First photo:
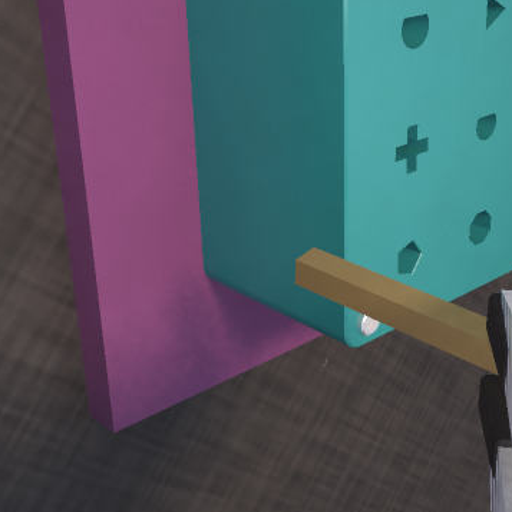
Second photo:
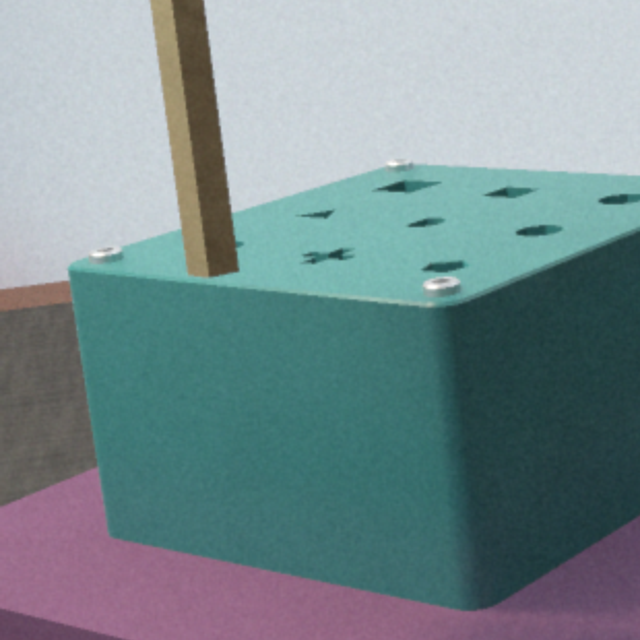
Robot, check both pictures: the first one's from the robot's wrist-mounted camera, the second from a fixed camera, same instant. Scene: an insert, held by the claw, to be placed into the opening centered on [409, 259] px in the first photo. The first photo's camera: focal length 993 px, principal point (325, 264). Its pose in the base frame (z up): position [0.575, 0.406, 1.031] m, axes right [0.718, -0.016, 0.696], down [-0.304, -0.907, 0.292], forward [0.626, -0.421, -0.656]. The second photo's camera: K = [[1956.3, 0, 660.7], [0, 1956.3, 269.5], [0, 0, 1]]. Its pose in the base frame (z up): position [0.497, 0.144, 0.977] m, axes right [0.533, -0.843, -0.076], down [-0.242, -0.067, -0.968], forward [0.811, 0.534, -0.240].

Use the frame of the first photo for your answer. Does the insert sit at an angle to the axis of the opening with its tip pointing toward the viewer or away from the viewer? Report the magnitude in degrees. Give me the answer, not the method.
0.0°

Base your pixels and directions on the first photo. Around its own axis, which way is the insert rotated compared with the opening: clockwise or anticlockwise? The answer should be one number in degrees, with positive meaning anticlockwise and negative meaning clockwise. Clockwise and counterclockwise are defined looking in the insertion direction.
-4.0

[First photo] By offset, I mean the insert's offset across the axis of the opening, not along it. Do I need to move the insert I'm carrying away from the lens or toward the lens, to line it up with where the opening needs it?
I need to move it away from the lens.

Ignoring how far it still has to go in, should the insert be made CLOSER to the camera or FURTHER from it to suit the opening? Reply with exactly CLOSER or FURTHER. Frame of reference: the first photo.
FURTHER
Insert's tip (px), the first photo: (308, 267)
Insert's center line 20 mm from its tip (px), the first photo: (395, 305)
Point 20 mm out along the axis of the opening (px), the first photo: (489, 289)
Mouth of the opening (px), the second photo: (446, 266)
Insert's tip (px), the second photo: (215, 271)
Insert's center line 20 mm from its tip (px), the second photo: (195, 124)
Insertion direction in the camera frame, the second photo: [0.08, 0.97, 0.24]
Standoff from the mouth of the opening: 6.9 mm
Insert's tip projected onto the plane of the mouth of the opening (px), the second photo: (222, 320)
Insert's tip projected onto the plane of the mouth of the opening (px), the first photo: (281, 256)

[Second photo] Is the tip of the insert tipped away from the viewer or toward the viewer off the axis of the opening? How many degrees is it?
0.0°
